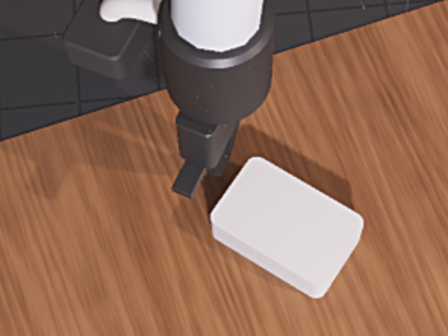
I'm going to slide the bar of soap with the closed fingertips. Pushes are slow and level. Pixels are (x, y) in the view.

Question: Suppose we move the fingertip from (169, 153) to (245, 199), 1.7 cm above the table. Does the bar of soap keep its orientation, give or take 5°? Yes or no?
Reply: Yes
